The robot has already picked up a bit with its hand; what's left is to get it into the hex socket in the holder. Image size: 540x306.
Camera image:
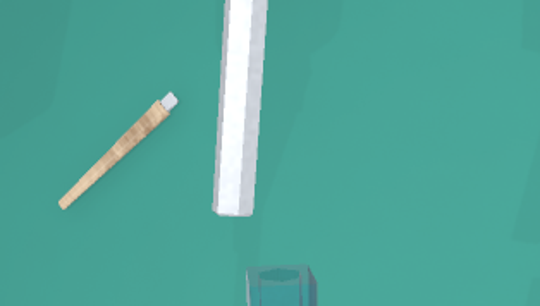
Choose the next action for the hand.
Swing the bit's rear end 6° to the left and 5° toward the viewer, pivoting on its leading end. Roll it 14° clockwise, as seen from its rear end. Shift the bit 7 mm to the right and 7 mm toward the viewer. Then slide it straight in.
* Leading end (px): (232, 214)
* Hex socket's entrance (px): (279, 274)
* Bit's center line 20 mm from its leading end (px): (241, 79)
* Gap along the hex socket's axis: 8 mm
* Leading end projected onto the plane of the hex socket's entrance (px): (234, 263)
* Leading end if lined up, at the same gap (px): (278, 222)
